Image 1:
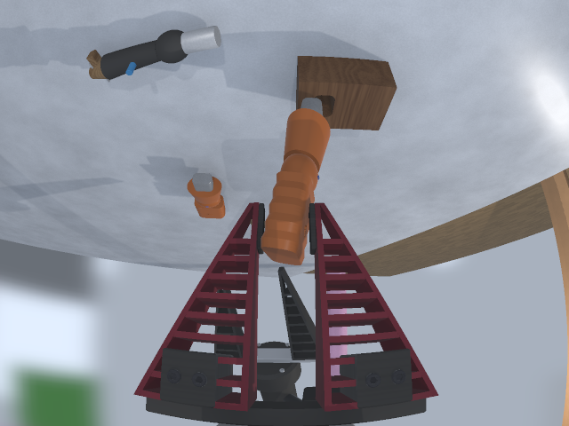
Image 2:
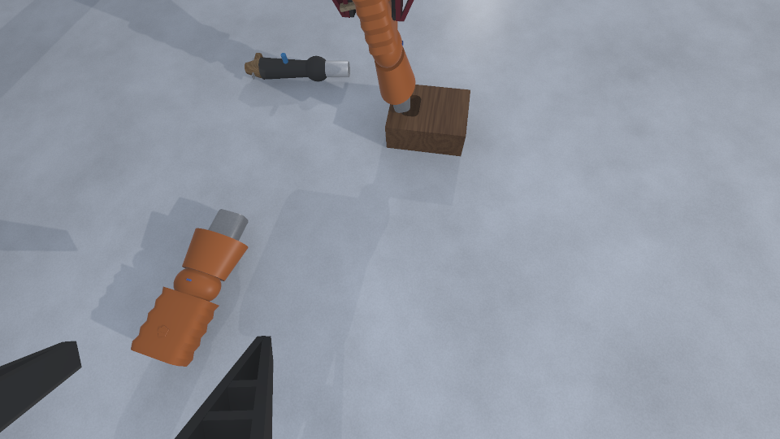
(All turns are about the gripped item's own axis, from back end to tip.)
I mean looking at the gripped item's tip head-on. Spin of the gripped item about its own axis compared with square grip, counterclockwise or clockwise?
Clockwise
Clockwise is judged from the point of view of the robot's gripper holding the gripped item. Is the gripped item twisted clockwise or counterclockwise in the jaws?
Counterclockwise
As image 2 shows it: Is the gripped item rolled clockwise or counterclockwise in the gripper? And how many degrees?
Counterclockwise, 9°
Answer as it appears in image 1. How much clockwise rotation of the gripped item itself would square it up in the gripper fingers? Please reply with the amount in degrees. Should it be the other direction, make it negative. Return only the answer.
9
